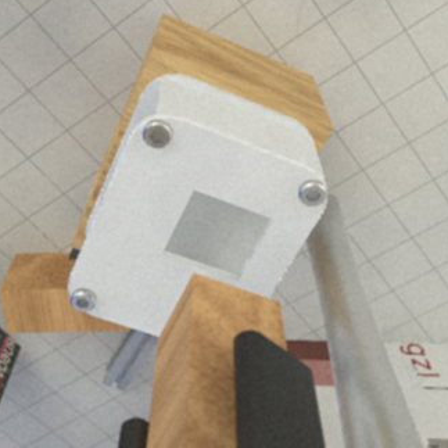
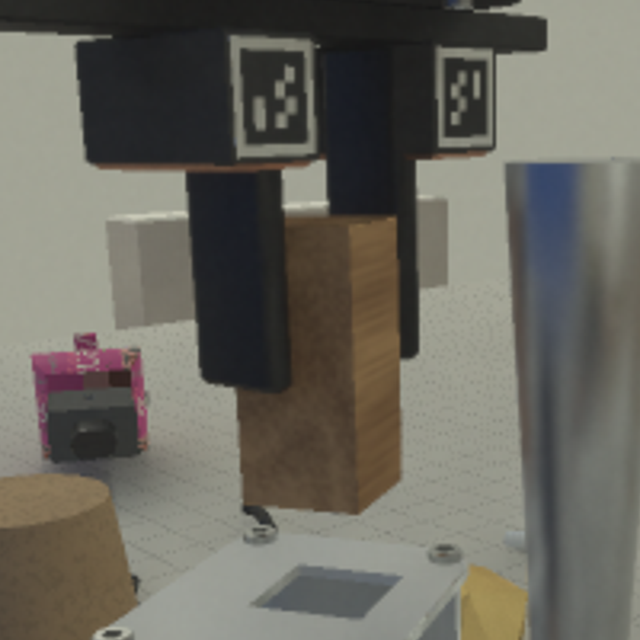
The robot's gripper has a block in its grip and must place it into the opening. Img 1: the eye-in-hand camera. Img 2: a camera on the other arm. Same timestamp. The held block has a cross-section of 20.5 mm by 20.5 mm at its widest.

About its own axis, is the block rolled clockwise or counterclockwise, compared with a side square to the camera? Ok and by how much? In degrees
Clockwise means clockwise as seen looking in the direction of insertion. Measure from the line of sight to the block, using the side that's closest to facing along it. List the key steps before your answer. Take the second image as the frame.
Across its leading end, its midline runs from (270, 487) to (381, 497)
Square to the camera, that would run from (264, 494) to (385, 489)
So it's rolled about 24° clockwise
So: Clockwise, 24°
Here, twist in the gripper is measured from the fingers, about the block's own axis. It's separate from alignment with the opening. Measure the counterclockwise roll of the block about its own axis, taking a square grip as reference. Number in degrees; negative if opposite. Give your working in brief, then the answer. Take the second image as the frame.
Across its leading end, its midline runs from (270, 487) to (381, 497)
Square in the fingers, that would run from (281, 482) to (370, 503)
So it's rolled about 19° counterclockwise
So: 19
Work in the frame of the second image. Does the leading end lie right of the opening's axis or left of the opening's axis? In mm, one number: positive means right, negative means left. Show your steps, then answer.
Leading end at (324, 492), opening at (327, 590)
Gap along the axis ≈ 20.5 mm
Pushed straight in, it lands at (329, 604)
Its miss has a component of 1.4 px right
Scale that way ≈ 5.67 px/mm
Offset = 1.4 / 5.67 = 0.2 mm
So: 0.2
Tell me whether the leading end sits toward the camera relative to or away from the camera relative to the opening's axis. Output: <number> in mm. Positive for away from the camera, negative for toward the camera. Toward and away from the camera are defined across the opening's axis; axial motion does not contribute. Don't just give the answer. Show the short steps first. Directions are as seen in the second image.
The second image: leading end at (324, 492), opening at (327, 590)
The first image: leading end at (218, 319), opening at (216, 237)
Let g be the gap along the axis, d the offset away from the second image's camera, and s the offset to the right in the second image
s ≈ 0.3 mm
In the second image it looks 16.6 mm out along the axis: 0.93 g + 0.37 d = 16.6
In the first image it looks 17.8 mm out along the axis: 0.61 g - 0.79 d = 17.8
Solving: g = 20.5 mm, d = -6.7 mm
So: -6.7
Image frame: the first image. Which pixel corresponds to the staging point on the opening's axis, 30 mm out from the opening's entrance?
(216, 329)
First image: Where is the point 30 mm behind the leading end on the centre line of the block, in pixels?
(218, 446)
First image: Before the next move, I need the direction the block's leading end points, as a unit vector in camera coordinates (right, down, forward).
[-0.01, -0.43, 0.90]
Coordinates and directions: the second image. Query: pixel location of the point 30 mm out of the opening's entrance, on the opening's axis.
(320, 428)
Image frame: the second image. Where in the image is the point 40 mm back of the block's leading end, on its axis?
(315, 253)
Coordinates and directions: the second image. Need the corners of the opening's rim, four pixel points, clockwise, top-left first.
(247, 606), (298, 564), (403, 575), (360, 620)
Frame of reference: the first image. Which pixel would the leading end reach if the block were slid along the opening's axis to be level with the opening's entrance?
(217, 259)
